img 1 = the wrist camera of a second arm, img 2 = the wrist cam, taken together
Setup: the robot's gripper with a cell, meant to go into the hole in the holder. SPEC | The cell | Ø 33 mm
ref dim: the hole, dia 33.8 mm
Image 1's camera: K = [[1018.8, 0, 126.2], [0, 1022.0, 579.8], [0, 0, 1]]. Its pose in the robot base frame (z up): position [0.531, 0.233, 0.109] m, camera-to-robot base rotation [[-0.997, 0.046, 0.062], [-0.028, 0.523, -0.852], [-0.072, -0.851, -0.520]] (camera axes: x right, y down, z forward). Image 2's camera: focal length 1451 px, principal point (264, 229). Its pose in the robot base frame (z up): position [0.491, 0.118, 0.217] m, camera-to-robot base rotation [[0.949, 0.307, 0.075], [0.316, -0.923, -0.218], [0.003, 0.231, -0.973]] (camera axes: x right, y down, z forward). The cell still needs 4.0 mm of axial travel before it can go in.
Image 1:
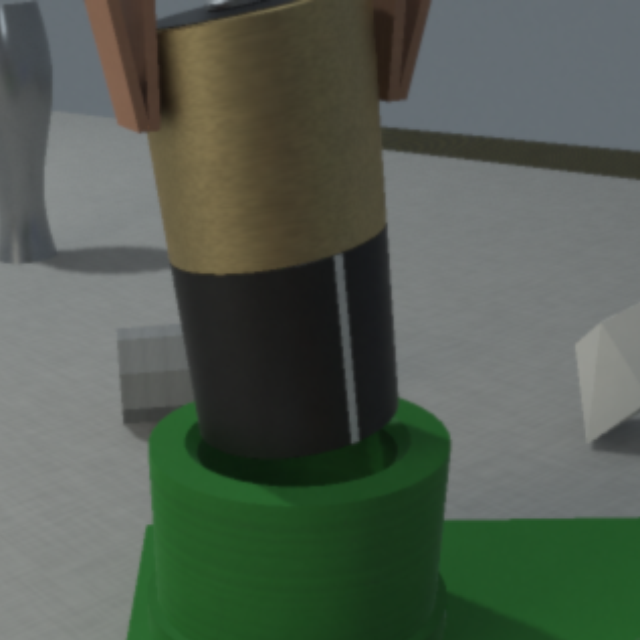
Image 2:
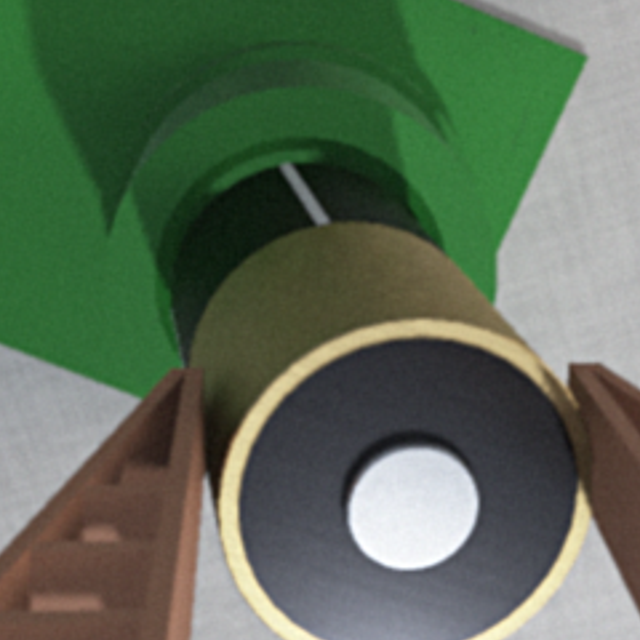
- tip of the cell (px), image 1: (297, 414)
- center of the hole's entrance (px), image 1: (296, 437)
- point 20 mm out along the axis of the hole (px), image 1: (297, 320)
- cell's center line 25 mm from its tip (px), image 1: (279, 266)
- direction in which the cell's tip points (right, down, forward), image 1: [0.20, 0.83, 0.52]
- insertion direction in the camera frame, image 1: [0.07, 0.85, 0.52]
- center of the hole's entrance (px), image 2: (301, 282)
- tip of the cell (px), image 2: (301, 289)
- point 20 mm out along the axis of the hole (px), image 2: (306, 328)
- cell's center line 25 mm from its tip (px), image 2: (336, 358)
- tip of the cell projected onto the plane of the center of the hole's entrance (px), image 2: (300, 281)
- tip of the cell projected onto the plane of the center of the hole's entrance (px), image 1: (297, 437)

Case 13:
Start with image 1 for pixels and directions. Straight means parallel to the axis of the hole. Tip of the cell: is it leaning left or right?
Right.

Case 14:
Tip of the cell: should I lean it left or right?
Left.

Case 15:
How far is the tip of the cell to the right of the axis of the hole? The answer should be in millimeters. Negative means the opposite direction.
0

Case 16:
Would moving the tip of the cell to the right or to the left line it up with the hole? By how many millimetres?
0 mm

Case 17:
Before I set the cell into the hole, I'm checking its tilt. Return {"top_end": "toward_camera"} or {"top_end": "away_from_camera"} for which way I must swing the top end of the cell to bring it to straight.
{"top_end": "away_from_camera"}
